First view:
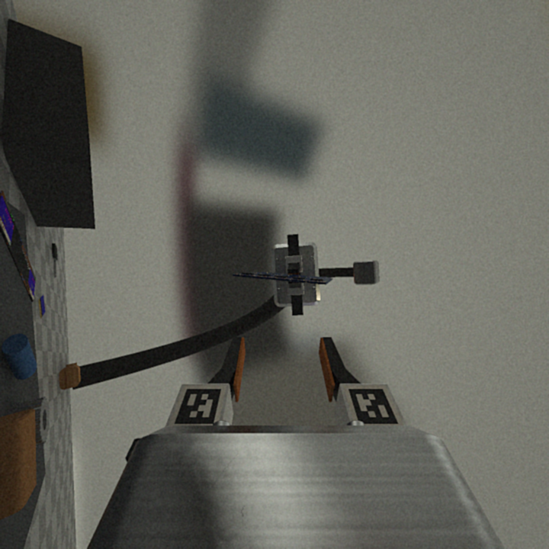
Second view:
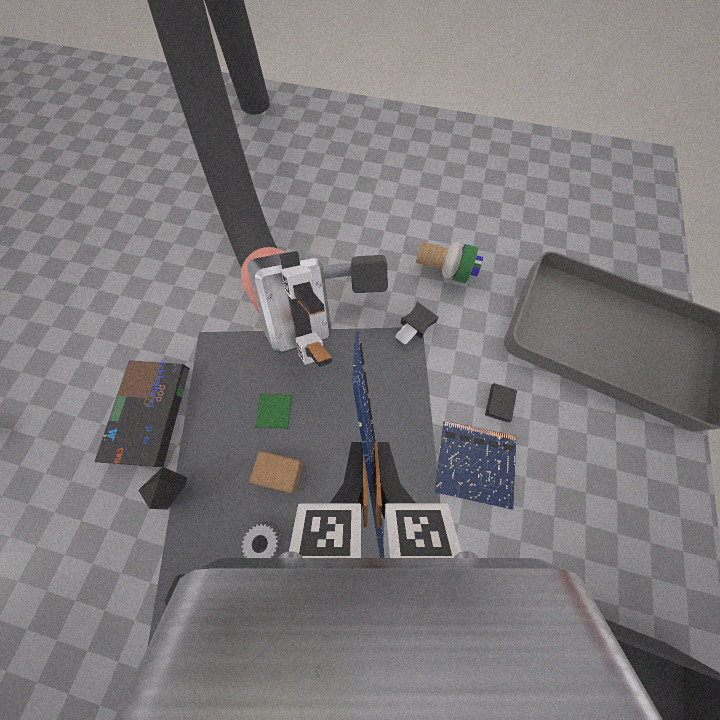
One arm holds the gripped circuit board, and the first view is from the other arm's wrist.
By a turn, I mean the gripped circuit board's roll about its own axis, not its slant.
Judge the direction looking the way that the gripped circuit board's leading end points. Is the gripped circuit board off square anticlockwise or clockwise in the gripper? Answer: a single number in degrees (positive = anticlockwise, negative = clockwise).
8.0
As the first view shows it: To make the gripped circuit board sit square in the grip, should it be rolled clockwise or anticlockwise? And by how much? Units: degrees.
8.0° anticlockwise
